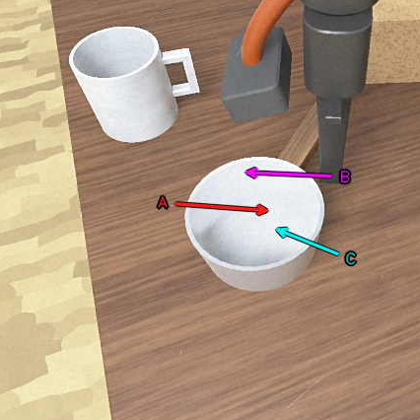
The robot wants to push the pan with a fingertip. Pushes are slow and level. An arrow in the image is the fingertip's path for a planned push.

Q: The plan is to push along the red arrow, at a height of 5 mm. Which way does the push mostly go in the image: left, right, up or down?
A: right

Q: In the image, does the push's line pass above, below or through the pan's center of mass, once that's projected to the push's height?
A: Above it

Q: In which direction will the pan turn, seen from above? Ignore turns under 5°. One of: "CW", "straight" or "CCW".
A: CW
